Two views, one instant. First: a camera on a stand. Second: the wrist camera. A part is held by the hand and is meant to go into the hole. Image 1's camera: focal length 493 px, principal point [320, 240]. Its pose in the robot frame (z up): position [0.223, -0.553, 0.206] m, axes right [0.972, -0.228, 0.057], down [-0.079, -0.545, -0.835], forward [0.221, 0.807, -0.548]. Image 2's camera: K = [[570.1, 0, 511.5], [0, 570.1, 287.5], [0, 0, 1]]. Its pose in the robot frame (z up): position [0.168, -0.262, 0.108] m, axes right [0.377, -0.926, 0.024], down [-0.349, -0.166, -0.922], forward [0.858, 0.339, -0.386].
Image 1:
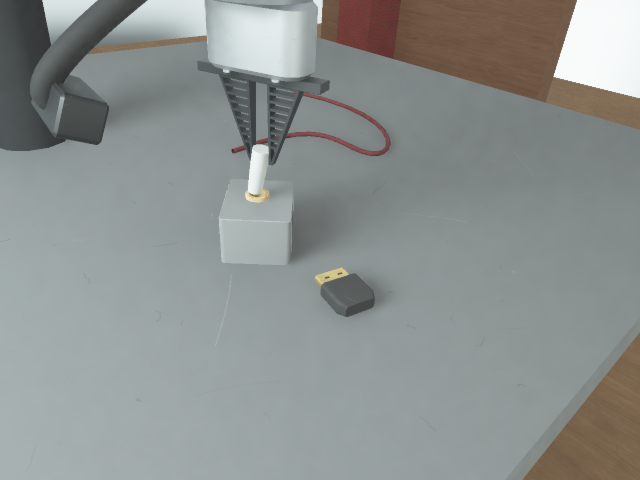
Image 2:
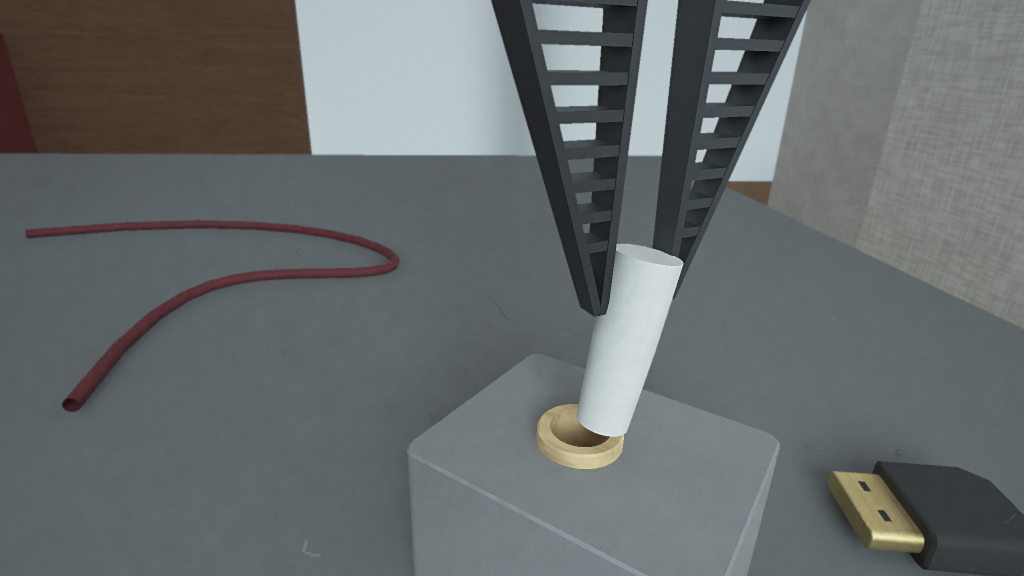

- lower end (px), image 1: [254, 190]
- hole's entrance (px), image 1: [257, 192]
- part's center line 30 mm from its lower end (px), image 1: [260, 153]
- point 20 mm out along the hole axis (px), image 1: [256, 167]
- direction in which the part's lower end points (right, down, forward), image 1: [-0.22, 0.76, 0.61]
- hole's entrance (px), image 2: [580, 427]
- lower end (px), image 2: [602, 421]
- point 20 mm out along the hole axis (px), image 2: [588, 337]
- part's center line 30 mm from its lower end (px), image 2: [643, 272]
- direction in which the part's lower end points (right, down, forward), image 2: [-0.19, 0.93, 0.30]
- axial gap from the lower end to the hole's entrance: 4 mm
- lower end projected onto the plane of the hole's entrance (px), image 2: [600, 439]
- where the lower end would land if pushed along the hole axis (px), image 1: [254, 196]

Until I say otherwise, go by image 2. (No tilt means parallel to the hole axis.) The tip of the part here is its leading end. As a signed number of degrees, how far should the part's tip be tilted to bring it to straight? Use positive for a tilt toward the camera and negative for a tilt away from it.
-6°

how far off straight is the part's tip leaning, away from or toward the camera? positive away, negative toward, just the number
-6°

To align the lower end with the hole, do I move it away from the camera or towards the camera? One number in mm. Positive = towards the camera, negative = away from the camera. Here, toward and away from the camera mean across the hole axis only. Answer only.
-3

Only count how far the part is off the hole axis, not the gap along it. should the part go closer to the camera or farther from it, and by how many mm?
farther from the camera, 3 mm
